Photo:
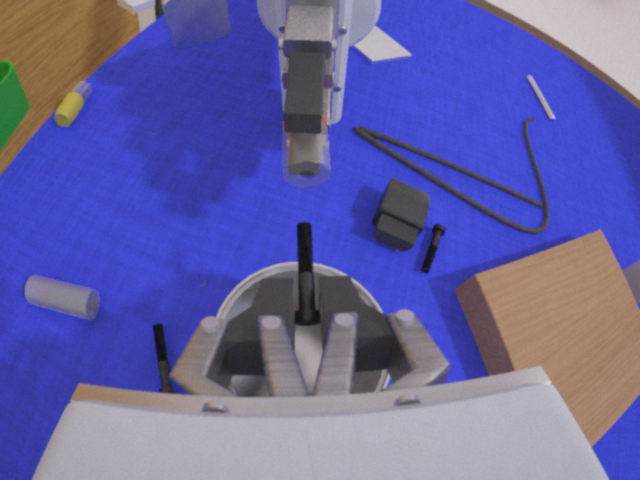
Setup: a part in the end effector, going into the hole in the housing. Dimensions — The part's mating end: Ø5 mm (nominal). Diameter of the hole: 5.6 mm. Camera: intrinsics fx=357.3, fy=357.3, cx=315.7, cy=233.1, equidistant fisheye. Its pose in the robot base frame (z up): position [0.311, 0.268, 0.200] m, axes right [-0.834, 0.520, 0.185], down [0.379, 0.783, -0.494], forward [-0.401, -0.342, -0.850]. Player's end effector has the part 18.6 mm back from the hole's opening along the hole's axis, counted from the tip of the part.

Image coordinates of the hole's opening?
(306, 175)
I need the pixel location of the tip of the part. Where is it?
(304, 224)
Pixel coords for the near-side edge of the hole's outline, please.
(306, 171)
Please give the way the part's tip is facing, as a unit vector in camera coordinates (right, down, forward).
[-0.04, -0.91, 0.41]
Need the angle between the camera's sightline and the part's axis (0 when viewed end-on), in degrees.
64
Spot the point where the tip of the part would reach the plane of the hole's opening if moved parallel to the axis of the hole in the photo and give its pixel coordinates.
(302, 176)
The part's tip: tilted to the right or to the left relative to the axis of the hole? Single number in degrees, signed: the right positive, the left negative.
0
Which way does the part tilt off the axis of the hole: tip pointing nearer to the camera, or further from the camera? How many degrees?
0°
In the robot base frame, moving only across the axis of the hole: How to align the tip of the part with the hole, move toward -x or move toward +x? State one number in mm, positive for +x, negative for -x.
-1
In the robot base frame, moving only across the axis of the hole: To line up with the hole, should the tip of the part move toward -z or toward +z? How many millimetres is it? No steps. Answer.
1 mm +z
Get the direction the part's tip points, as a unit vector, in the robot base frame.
[-0.47, -0.88, 0.09]
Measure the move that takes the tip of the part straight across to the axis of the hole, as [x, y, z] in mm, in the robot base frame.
[-1.1, 0.7, 0.6]
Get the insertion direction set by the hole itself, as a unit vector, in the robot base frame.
[-0.47, -0.88, 0.09]
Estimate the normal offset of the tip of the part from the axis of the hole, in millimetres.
1
